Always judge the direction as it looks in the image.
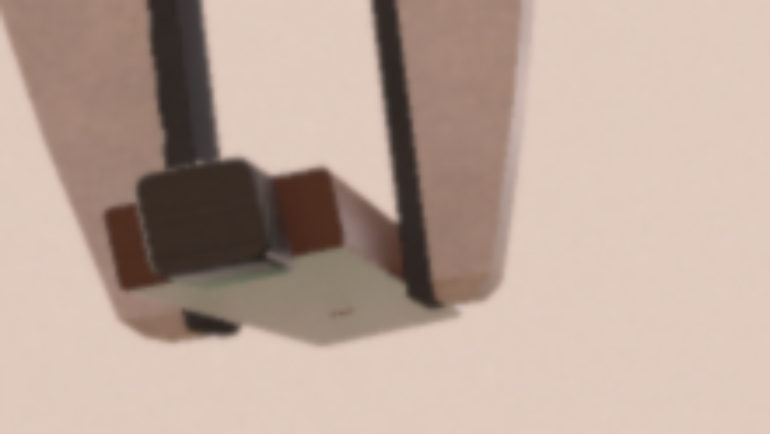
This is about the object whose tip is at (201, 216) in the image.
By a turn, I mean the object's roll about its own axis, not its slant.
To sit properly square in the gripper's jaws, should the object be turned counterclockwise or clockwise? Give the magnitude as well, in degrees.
clockwise, 5°
